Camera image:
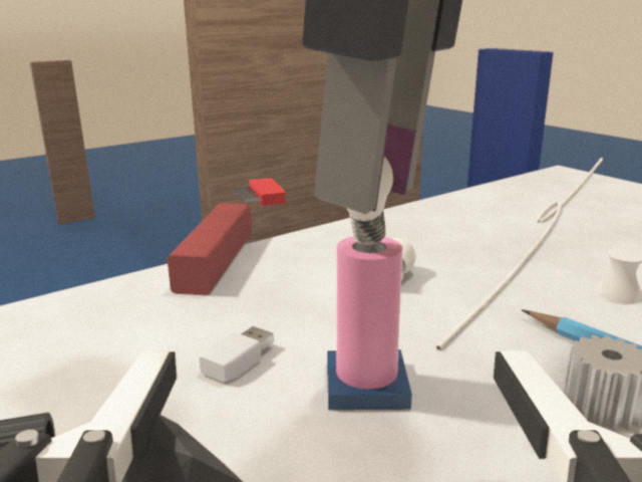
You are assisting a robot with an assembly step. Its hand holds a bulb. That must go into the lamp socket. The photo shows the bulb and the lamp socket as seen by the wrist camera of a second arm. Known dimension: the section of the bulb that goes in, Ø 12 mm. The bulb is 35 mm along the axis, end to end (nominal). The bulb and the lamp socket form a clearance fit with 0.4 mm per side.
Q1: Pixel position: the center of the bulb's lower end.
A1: (369, 235)
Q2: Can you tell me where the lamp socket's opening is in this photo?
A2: (369, 246)
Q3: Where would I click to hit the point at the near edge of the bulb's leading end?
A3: (370, 245)
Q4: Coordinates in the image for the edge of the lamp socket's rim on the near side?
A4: (369, 253)
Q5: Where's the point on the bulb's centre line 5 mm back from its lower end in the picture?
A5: (368, 224)
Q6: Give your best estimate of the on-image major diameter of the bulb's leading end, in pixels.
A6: 32 px
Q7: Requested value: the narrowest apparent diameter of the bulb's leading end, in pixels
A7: 21 px
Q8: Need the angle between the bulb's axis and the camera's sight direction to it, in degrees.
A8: 50°
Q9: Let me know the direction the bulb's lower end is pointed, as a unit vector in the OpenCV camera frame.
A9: [0.16, 0.75, 0.64]
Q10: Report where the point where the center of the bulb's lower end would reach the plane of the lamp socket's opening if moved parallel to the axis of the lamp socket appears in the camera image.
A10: (369, 246)
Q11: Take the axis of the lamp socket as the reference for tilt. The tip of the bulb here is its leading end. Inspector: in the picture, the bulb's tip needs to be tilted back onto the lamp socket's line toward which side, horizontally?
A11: Left
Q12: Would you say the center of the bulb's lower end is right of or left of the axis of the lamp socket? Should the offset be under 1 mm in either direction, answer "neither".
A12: neither
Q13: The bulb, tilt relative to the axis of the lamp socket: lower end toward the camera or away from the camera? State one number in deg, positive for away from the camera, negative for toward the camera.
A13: 20
